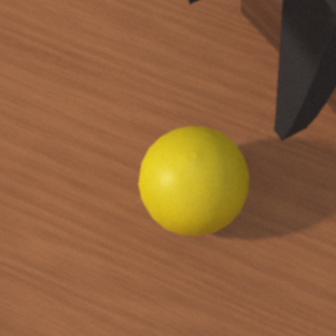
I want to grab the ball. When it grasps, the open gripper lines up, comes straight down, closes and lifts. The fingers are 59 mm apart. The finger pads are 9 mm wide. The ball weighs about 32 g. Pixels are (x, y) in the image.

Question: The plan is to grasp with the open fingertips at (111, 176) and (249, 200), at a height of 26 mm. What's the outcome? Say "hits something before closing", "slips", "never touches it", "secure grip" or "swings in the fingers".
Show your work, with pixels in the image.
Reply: Way in: clear.
The fingers overlap it by 21 mm from their tips.
Width at the pads: 45 mm
Once gripped, the pads press on it about 15° from head-on.
Weight: about 32 g
Center of mass: (194, 180), 6 mm horizontally from the middle of where it's gripped
The pads can hold that.
Answer: secure grip
